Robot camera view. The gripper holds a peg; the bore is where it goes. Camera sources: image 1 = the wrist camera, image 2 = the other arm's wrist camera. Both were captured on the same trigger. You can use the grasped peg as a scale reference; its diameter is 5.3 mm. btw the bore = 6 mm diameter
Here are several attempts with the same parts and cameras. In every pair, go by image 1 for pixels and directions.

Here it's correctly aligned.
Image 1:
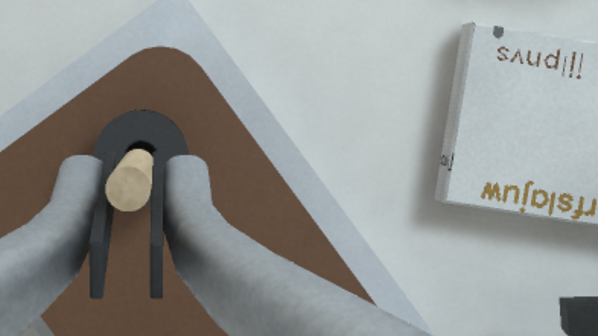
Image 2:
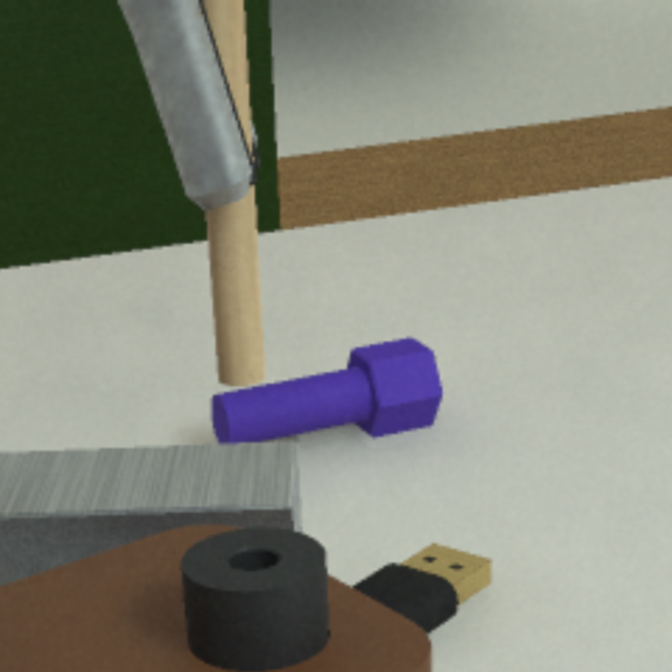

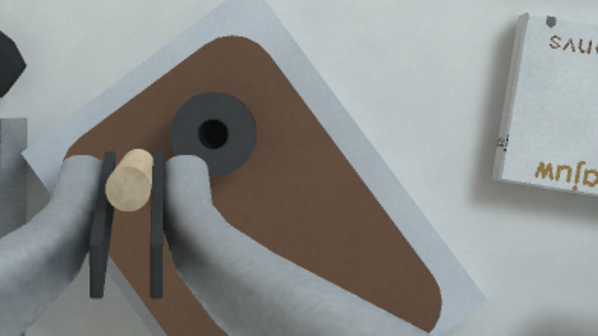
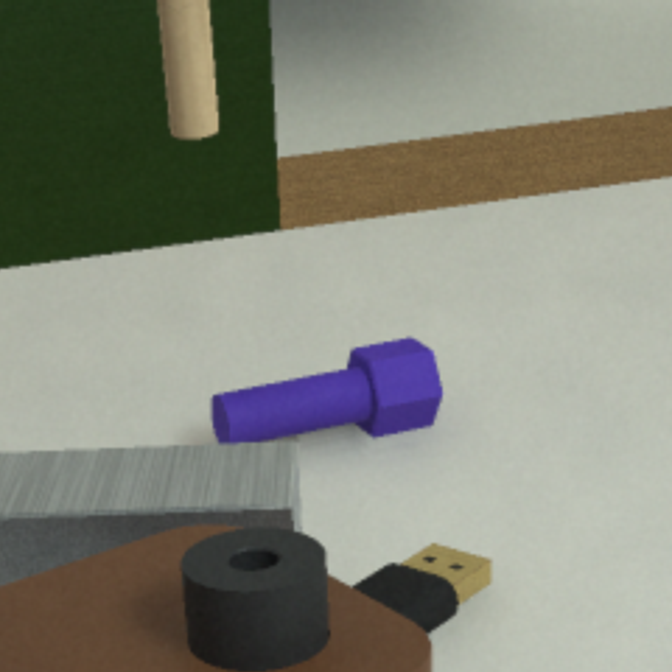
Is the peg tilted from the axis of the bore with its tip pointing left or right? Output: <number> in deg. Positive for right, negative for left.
-6
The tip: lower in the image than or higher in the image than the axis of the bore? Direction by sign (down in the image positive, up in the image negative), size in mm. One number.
4.0
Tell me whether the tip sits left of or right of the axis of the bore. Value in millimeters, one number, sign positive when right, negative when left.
-9.6
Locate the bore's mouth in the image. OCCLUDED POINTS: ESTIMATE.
(213, 134)
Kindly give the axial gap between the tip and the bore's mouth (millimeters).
46.9 mm

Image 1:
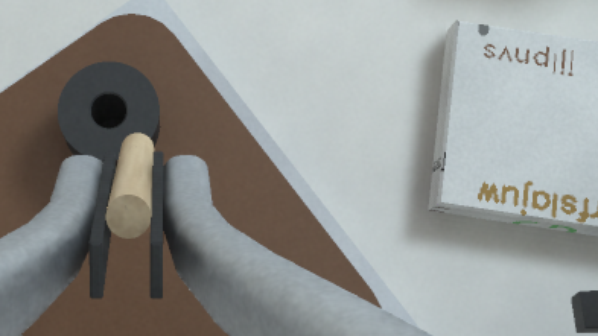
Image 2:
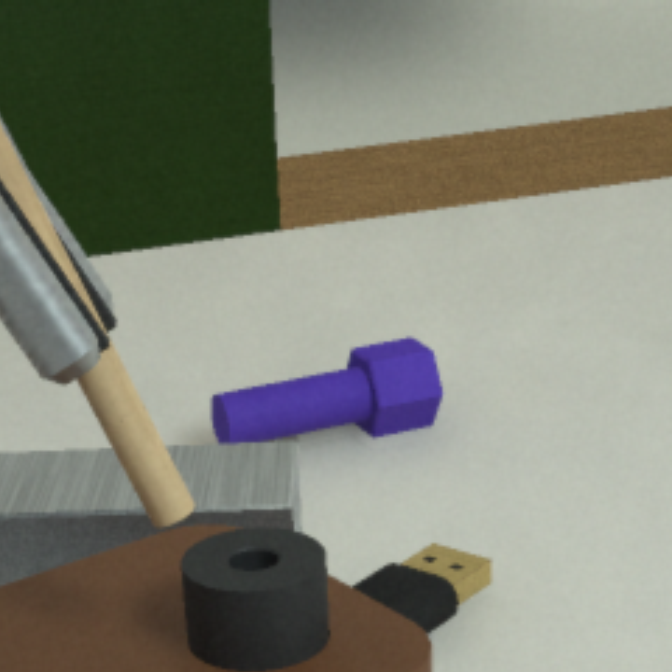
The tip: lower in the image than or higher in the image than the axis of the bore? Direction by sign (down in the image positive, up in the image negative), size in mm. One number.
8.4
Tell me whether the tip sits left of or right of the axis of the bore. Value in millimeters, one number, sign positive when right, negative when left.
5.2
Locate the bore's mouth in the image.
(108, 110)
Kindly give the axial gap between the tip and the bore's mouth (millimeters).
8.4 mm

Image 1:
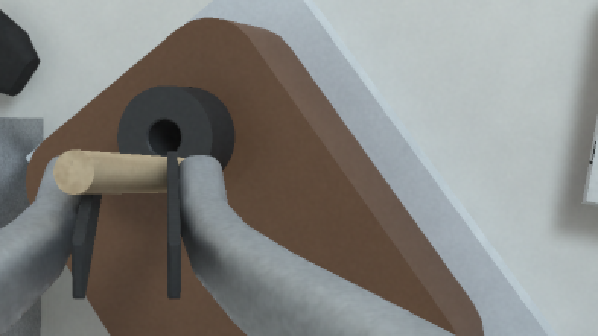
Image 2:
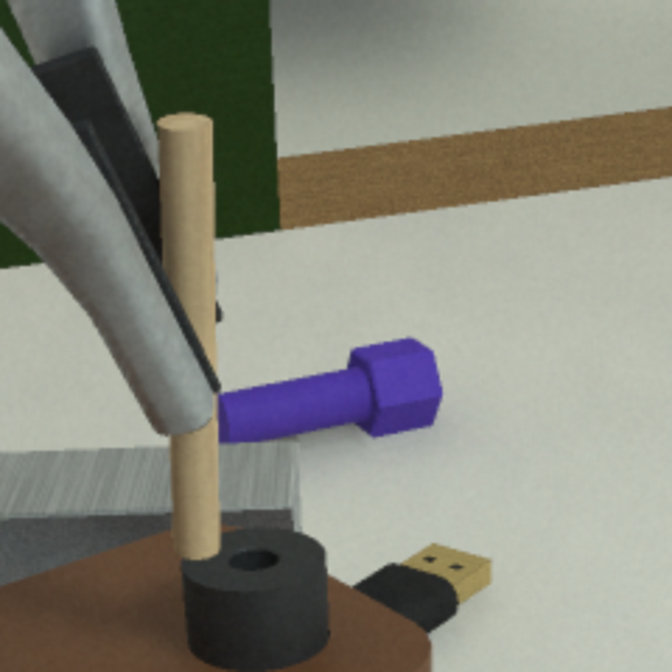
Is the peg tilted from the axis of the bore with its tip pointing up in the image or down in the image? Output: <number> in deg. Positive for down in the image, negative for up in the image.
3
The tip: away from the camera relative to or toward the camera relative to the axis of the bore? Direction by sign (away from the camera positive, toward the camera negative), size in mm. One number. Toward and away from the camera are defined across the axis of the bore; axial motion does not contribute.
-7.2
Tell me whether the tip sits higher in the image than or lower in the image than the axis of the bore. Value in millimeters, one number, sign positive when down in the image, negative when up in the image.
6.6
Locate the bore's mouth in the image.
(163, 137)
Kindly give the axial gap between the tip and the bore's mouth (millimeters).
5.3 mm
